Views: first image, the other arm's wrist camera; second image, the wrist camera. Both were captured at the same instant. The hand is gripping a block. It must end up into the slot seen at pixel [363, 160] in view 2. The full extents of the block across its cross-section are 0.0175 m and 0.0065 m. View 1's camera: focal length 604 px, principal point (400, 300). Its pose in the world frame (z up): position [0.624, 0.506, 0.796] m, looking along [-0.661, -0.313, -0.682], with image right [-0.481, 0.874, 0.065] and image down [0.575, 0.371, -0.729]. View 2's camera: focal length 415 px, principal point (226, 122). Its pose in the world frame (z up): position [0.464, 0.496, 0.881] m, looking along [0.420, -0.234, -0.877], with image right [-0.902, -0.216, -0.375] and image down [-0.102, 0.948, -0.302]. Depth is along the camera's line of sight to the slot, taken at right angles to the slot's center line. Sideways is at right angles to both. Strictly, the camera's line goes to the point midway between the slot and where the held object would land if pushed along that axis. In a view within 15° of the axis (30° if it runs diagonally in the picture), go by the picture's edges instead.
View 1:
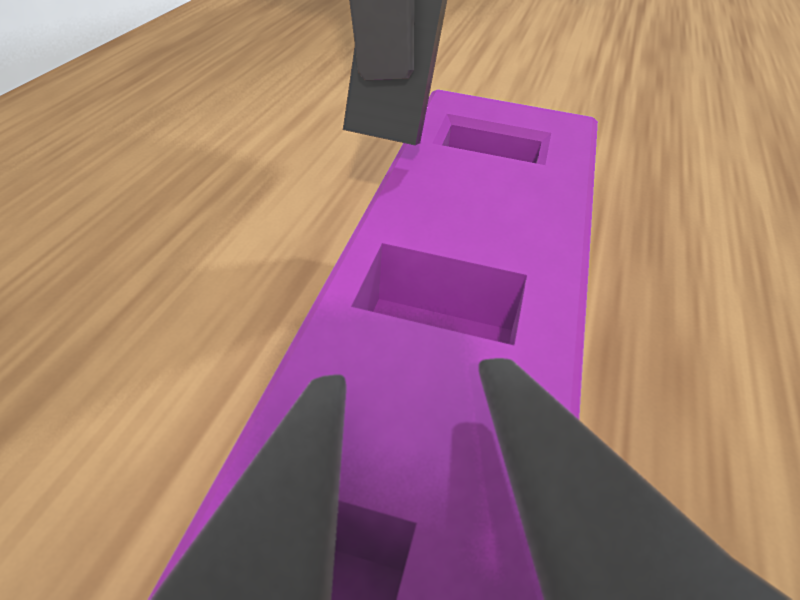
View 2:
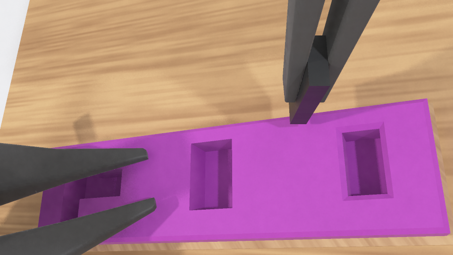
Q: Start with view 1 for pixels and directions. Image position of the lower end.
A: (381, 136)
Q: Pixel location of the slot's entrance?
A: (493, 138)
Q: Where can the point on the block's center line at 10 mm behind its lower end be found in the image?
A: (389, 92)
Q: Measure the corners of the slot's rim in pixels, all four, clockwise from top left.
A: (452, 117), (543, 134), (538, 159), (441, 141)
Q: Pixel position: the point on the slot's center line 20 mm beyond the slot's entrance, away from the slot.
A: (507, 62)
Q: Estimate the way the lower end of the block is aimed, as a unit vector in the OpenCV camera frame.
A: [-0.18, 0.92, 0.36]
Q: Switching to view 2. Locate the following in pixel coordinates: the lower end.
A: (296, 103)
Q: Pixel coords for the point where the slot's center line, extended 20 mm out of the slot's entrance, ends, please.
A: (358, 147)
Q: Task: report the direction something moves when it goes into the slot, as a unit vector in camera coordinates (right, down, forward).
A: [0.37, 0.30, 0.88]
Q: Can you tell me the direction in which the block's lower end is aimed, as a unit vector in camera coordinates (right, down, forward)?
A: [-0.01, 0.31, 0.95]
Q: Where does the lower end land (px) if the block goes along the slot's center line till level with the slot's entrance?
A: (300, 108)
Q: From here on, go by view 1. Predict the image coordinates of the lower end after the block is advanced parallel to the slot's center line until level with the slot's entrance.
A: (380, 161)
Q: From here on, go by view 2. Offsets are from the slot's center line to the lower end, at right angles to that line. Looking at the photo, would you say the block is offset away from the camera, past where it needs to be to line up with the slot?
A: Yes
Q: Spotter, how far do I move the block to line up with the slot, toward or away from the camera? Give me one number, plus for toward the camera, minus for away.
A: +31.1 mm
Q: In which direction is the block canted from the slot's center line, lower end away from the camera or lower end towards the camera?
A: Away
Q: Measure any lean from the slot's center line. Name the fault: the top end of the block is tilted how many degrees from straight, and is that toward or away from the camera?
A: 10 degrees toward the camera
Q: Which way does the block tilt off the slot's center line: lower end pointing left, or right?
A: Left
